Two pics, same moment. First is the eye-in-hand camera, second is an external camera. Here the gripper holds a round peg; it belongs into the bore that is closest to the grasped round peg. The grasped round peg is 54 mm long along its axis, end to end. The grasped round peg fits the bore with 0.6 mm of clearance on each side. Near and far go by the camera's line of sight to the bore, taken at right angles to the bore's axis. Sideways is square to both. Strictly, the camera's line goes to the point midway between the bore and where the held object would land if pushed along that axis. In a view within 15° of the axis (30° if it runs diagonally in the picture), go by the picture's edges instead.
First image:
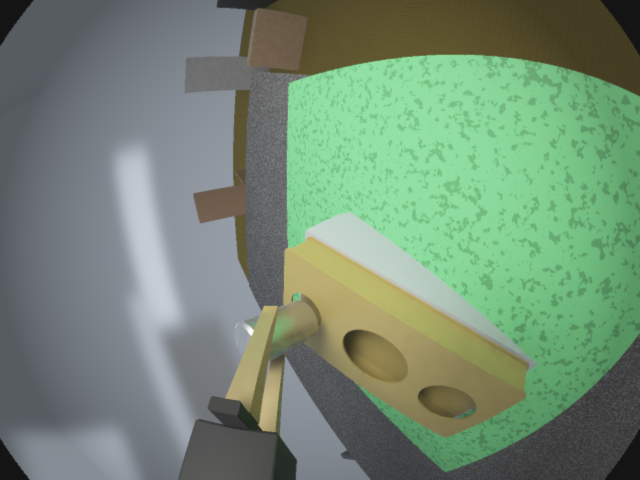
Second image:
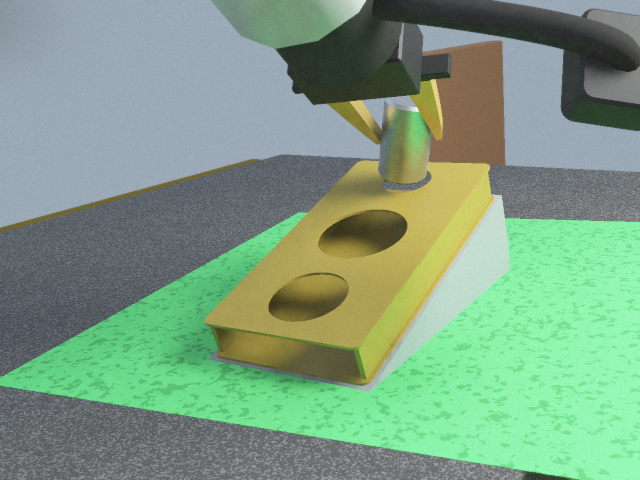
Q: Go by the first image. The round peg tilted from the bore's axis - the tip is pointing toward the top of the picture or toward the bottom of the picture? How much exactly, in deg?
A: 9° down

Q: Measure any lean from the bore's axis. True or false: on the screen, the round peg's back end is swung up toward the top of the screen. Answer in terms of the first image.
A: True

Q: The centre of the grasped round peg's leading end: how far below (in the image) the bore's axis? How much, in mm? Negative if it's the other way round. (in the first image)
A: 4.5

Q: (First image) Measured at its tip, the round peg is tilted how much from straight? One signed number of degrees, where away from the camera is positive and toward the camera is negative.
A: +14°

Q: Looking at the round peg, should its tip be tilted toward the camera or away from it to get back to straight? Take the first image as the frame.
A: toward
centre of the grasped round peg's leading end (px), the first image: (303, 318)
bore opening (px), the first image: (305, 310)
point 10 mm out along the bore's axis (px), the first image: (297, 316)
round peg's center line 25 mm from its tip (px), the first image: (279, 330)
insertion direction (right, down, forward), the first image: [0.65, -0.37, 0.66]
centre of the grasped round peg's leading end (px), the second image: (402, 173)
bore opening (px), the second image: (406, 180)
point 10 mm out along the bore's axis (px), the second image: (404, 166)
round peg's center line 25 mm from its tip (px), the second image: (405, 139)
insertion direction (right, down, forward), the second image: [0.23, 0.84, 0.48]
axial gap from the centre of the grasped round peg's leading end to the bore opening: 7.8 mm
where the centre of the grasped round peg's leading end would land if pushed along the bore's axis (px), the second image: (404, 184)
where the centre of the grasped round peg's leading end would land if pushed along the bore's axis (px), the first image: (310, 313)

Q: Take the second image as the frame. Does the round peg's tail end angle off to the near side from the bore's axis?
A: yes
